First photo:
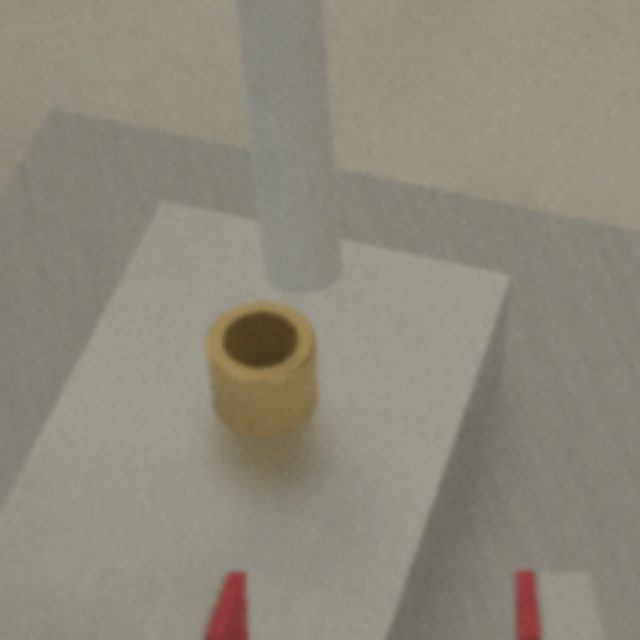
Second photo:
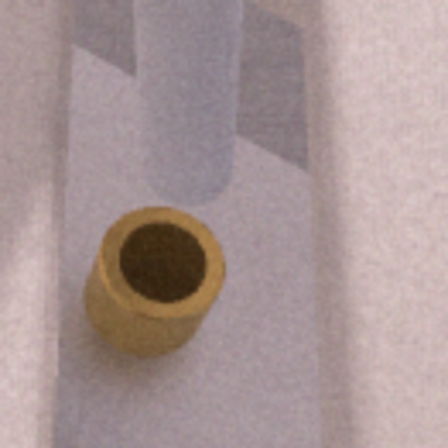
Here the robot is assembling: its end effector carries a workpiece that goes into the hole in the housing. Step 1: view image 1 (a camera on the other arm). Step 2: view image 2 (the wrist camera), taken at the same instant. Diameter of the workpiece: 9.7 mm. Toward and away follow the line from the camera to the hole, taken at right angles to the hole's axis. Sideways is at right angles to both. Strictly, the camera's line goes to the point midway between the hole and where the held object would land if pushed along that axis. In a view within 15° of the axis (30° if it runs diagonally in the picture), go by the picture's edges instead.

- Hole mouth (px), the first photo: (260, 339)
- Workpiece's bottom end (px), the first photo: (303, 271)
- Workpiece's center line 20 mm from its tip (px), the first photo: (291, 130)
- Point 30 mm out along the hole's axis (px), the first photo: (245, 168)
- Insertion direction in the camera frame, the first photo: [-0.03, 0.59, 0.81]
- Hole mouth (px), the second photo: (163, 261)
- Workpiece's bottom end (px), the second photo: (188, 165)
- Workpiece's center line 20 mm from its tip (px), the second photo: (188, 68)
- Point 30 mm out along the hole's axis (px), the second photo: (223, 134)
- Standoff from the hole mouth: 12.0 mm
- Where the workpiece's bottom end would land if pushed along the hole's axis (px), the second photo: (166, 213)
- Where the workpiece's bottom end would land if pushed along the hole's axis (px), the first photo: (307, 335)
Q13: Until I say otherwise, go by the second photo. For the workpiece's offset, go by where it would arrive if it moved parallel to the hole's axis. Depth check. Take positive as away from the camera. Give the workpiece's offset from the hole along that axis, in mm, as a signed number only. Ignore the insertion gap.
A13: +5.7
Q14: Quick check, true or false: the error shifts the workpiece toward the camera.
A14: False
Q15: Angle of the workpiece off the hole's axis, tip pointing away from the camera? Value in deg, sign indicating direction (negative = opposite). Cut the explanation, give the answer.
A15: 5
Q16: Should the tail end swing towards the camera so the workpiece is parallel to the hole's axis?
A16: No
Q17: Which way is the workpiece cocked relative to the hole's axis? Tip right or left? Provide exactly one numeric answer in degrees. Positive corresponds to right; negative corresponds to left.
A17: 11
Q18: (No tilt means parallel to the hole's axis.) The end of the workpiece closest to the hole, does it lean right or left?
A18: It leans right.
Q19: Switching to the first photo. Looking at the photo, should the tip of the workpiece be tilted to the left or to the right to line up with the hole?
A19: To the left.
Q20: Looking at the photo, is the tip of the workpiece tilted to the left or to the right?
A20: To the right.
